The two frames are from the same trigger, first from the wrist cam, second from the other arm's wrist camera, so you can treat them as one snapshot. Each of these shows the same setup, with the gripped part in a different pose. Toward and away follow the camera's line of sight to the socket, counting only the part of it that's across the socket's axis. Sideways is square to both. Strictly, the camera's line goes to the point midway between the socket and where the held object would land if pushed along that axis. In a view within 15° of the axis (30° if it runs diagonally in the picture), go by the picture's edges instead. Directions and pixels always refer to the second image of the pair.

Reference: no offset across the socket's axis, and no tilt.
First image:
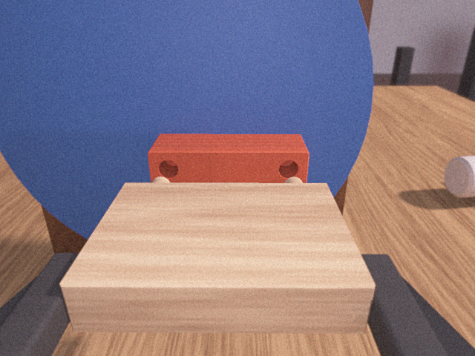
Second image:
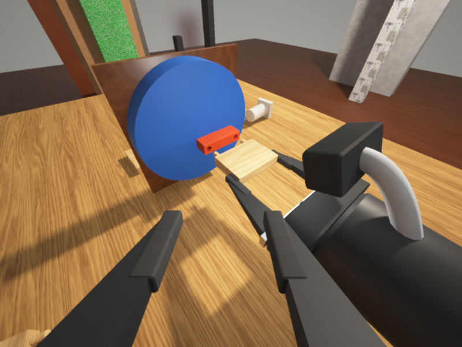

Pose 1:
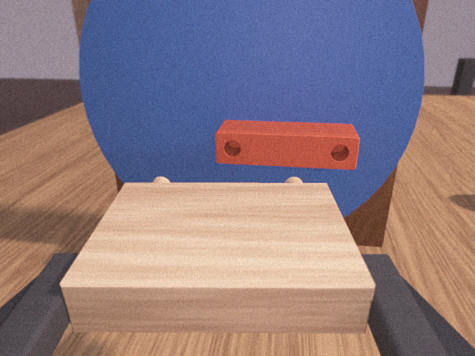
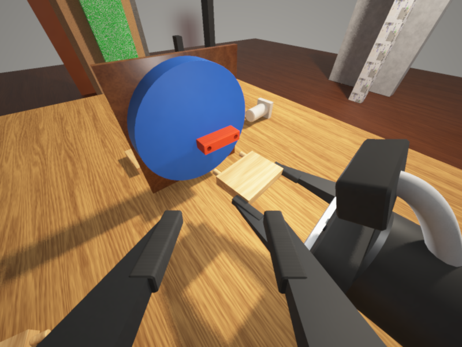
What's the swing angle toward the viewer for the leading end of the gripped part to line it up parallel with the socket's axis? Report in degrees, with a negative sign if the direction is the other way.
-5.9
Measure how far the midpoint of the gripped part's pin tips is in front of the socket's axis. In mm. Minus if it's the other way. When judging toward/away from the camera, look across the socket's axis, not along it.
10.5
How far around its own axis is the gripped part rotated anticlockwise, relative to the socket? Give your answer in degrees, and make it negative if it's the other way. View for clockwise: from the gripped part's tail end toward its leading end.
-0.3
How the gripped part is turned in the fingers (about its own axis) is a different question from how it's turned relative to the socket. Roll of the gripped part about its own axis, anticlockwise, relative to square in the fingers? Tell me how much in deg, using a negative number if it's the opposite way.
0.0
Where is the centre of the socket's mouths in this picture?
x=223, y=142

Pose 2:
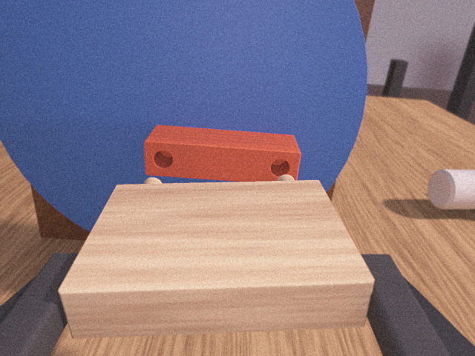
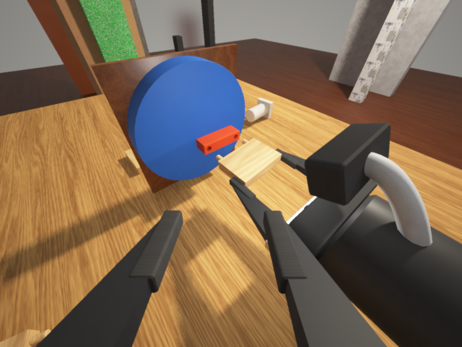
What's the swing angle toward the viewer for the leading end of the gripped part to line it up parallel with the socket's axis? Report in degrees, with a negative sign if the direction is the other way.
-2.2
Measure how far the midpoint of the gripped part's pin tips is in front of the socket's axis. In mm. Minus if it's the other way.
0.0
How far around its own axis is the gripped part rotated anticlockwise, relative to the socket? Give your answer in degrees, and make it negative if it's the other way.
4.5
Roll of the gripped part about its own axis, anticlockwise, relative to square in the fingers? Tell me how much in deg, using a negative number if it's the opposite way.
0.0
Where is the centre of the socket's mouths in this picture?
x=223, y=142

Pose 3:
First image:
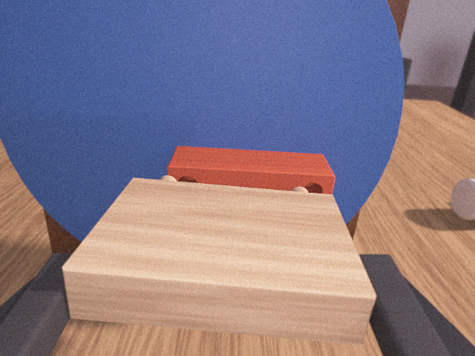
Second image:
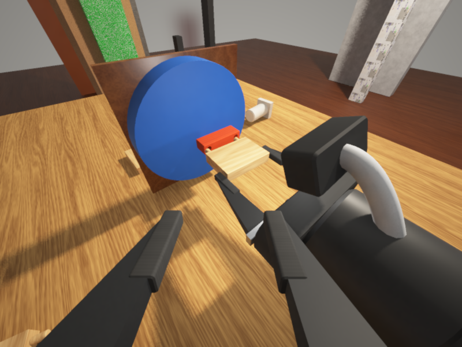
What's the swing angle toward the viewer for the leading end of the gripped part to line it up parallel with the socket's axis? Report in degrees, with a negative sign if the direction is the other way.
3.2
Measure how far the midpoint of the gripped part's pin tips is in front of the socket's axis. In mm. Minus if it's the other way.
5.1
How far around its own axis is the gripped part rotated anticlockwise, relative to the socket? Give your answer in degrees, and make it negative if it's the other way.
-0.6
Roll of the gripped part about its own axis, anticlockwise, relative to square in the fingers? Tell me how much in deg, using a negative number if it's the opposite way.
-4.1
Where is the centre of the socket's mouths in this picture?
x=223, y=142

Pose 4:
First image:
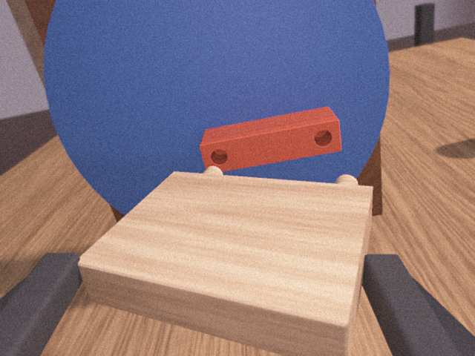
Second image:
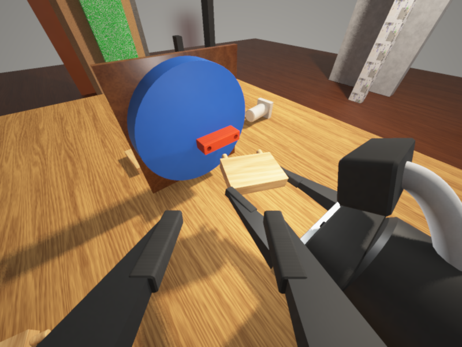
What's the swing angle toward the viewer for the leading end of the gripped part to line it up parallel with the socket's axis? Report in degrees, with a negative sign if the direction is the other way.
14.1
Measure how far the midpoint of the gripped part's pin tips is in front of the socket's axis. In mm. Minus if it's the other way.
3.0
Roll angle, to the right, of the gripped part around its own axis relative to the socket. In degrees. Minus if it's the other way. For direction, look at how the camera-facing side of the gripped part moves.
3.9
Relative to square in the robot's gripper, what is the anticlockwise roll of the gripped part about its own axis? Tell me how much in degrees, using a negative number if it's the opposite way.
8.6
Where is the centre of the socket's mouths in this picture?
x=223, y=142
